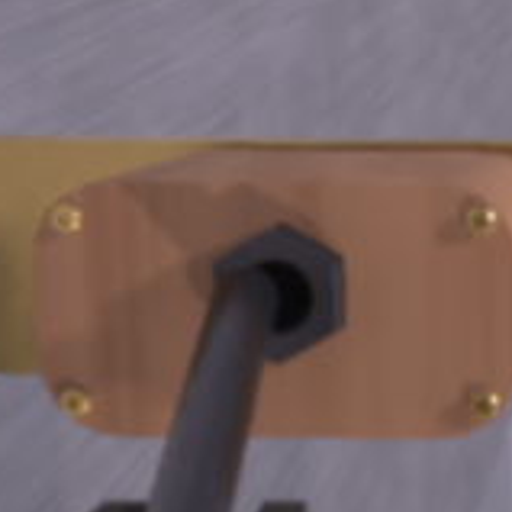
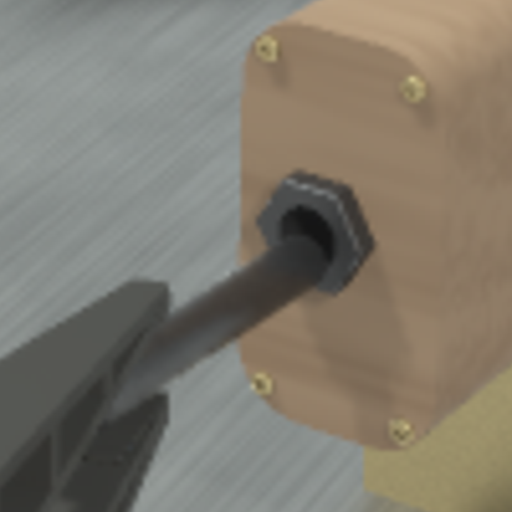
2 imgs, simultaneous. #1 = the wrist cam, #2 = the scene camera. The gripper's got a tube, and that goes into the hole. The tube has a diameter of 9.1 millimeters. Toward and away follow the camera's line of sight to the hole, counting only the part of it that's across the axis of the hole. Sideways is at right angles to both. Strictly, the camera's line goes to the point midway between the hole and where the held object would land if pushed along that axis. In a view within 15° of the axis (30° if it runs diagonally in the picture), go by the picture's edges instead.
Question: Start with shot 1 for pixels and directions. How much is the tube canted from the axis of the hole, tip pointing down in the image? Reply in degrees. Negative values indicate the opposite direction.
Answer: -16

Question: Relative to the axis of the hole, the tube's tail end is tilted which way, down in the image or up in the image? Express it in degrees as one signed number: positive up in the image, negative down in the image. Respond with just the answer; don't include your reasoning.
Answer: -16

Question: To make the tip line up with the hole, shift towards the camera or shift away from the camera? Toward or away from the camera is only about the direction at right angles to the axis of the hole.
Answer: Towards

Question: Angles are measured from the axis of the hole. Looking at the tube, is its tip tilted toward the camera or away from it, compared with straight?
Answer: away
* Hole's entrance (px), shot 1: (275, 297)
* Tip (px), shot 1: (244, 297)
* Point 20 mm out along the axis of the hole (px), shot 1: (228, 326)
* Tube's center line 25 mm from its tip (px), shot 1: (225, 371)
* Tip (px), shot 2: (300, 263)
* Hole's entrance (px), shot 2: (307, 238)
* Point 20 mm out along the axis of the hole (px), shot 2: (236, 286)
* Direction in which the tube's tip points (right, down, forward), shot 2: [0.30, -0.06, 0.95]
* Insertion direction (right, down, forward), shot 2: [0.51, -0.23, 0.83]
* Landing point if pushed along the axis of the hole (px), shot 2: (305, 259)
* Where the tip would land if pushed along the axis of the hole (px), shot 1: (248, 295)
